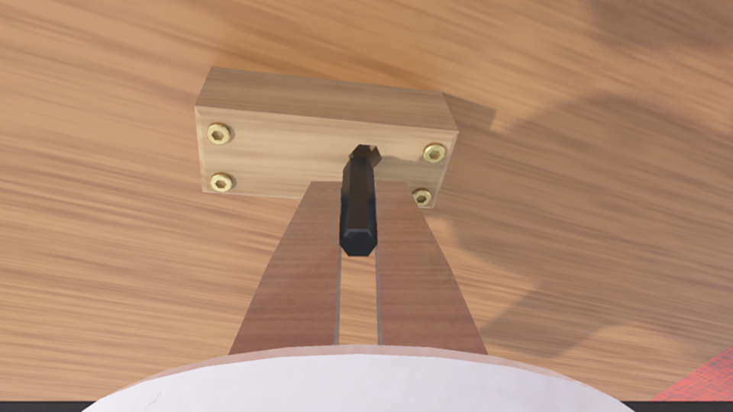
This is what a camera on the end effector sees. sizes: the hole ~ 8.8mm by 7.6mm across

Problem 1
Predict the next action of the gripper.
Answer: Tilt the grasped object's back end 2.7° right and 9.2° farther from the camera, pivoting on its tip. Twist it 8.0° clockwise, as seen from its back end. Move the grasped object 2.1 mm right and 2.1 mm closer to the camera. Then push it straight in.
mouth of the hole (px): (365, 157)
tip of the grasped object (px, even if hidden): (358, 168)
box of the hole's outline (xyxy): [348, 144, 381, 170]
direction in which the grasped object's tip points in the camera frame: [0.00, -0.53, 0.85]
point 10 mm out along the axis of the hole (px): (368, 181)
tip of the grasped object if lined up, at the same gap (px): (365, 161)
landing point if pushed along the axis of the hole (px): (357, 165)
